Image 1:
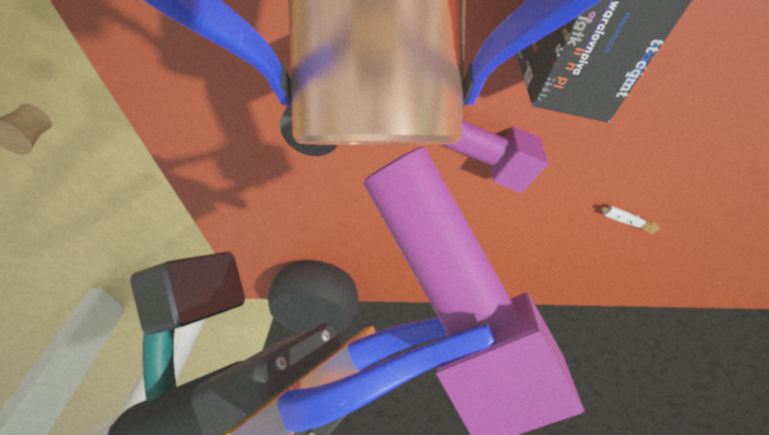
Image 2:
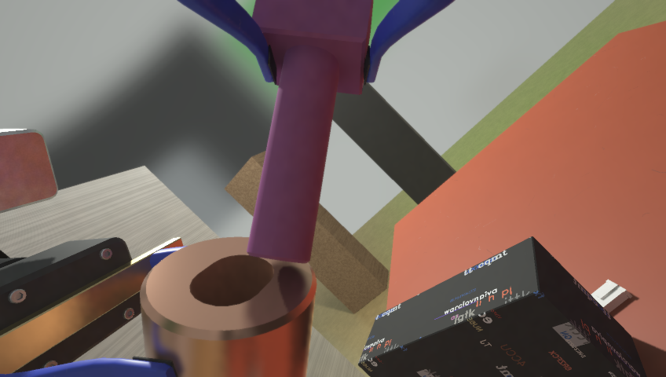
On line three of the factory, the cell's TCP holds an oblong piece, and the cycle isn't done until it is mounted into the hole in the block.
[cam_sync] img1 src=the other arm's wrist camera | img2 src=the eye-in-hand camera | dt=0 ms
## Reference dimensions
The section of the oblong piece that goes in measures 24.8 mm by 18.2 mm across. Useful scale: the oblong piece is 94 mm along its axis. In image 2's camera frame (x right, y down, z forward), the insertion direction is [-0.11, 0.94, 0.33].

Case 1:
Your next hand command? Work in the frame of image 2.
Tilt the oblong piece's tail end 8° left and 30° closer to the camera, pivoting on its tip. Turn it 14° clockwise, as seen from its tail end. Move the oblong piece 13 mm left. Then push it straight in.
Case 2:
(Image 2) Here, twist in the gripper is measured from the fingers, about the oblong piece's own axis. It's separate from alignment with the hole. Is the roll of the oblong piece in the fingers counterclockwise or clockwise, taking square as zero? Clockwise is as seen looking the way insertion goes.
clockwise
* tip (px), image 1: (392, 163)
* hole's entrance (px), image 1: (372, 143)
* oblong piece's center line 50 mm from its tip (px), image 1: (463, 289)
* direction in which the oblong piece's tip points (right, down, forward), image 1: [-0.49, -0.87, -0.01]
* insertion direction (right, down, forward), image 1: [0.00, -0.99, -0.16]
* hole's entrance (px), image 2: (234, 277)
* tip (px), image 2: (279, 259)
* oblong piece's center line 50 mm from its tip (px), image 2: (305, 108)
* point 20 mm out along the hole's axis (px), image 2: (235, 218)
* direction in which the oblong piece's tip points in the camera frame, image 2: [-0.15, 0.97, -0.19]
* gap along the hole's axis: 7 mm
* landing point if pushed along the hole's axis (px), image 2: (277, 277)
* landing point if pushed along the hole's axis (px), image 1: (392, 144)
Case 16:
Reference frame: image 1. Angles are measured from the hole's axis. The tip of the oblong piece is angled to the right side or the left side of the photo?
It is angled to the left side.
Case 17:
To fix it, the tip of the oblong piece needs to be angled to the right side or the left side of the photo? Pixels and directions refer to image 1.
It needs to be angled to the right side.
